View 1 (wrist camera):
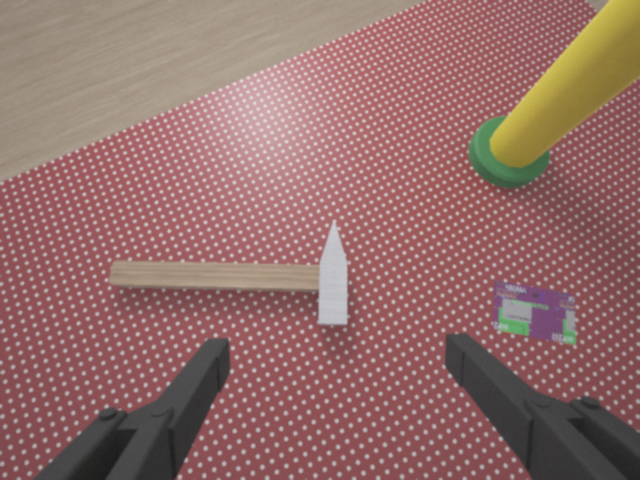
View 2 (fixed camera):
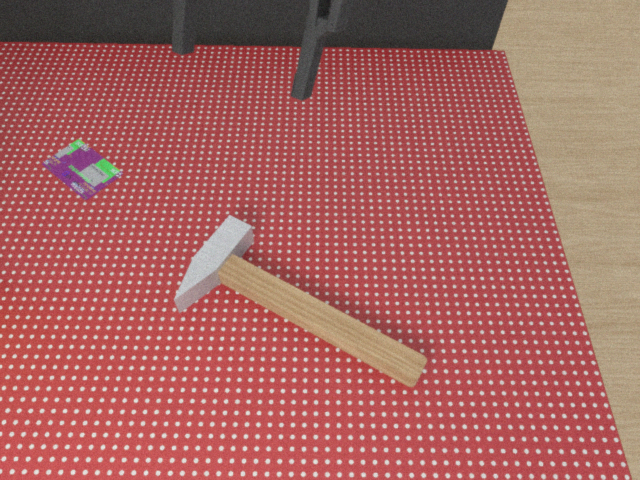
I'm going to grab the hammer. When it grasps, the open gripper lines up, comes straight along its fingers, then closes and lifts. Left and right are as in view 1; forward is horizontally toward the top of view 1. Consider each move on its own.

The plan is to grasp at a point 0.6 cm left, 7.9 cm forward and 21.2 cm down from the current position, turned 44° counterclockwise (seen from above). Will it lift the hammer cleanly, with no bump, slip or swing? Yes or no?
No

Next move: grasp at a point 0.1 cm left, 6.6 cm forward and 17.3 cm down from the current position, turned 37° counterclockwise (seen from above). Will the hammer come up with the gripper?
No

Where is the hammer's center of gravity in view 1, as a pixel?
[319, 281]
